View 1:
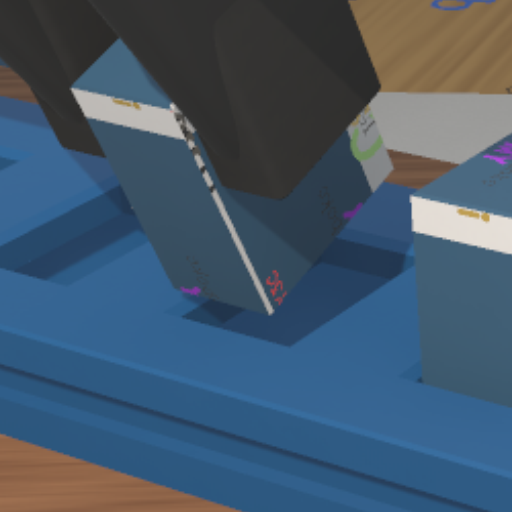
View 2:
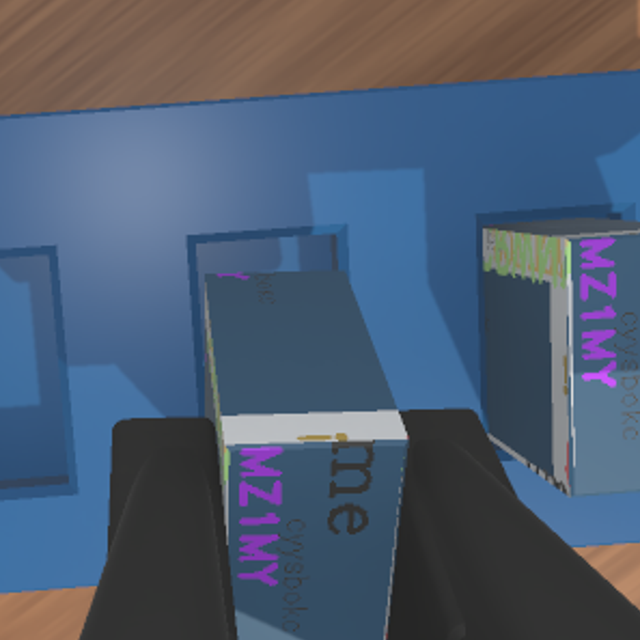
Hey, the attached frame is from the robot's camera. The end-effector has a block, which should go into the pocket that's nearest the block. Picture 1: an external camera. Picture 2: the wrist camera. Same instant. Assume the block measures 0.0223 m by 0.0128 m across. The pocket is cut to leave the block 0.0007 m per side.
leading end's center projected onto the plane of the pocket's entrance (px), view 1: (290, 280)

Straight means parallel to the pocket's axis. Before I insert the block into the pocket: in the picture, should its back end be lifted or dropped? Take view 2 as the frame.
Lifted

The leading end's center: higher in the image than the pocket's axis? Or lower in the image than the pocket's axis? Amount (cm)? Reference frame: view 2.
0.09 cm lower

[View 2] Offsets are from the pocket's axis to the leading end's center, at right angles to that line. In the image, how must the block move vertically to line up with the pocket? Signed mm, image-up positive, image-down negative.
+0.9 mm
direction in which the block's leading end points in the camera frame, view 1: [0.23, 0.71, 0.67]

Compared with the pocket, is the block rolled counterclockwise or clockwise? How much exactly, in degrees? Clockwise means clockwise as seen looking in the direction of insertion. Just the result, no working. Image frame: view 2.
2° clockwise

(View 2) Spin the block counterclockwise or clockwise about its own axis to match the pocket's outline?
counterclockwise
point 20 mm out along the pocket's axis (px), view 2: (304, 394)
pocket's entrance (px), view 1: (304, 280)
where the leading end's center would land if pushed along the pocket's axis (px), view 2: (264, 364)
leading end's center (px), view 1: (286, 230)

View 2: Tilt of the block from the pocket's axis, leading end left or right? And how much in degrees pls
0°

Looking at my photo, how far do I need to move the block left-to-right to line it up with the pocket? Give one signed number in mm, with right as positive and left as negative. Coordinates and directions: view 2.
+1.0 mm

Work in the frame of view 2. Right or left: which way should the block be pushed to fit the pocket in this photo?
It should be pushed to the right.
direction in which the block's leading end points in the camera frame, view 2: [-0.02, -0.50, 0.86]
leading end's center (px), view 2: (271, 374)
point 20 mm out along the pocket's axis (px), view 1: (288, 100)
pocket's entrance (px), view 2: (274, 356)
